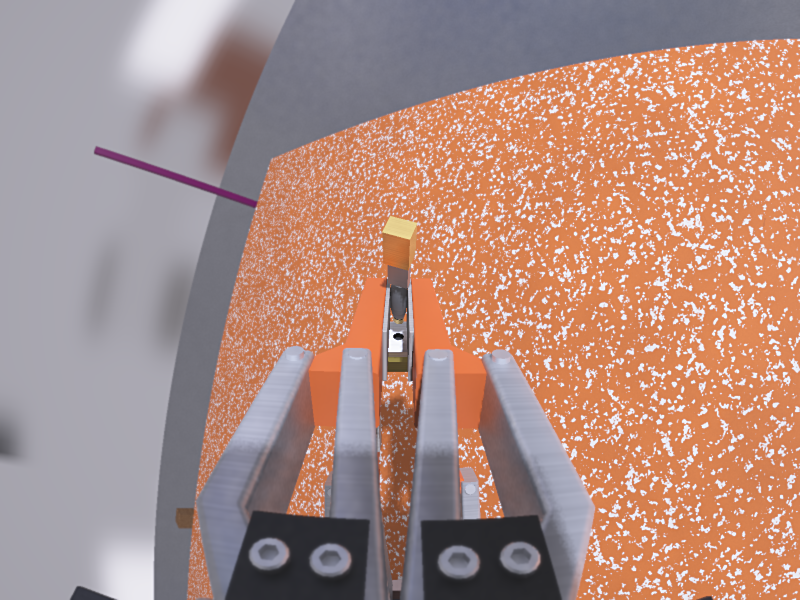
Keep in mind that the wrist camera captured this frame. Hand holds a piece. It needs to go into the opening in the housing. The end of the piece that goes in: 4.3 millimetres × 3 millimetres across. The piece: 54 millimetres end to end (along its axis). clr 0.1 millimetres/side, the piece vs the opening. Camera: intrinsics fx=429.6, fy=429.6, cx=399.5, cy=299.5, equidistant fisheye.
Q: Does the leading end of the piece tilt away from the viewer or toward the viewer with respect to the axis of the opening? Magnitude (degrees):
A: Toward, 6°

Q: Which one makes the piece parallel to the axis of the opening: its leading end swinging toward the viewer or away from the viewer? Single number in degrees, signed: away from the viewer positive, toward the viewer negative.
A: 6

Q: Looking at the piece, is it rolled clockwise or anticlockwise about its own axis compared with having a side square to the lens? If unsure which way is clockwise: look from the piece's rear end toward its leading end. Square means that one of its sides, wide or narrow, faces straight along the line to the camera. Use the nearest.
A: Clockwise

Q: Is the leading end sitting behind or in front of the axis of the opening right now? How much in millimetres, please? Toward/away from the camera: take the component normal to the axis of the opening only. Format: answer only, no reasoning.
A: Behind, 3.6 mm

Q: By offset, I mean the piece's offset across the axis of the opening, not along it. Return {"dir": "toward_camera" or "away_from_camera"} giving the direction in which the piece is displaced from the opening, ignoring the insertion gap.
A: {"dir": "away_from_camera"}

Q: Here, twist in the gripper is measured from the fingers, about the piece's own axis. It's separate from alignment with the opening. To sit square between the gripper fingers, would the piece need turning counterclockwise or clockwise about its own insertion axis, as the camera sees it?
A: Counterclockwise

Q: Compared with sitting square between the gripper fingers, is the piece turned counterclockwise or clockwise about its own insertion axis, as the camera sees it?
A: Clockwise
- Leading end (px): (398, 320)
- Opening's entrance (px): (398, 336)
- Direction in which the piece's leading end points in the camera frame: [-0.01, 0.54, 0.84]
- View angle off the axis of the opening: 22°
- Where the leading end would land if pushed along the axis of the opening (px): (398, 328)
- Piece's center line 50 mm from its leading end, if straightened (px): (398, 250)
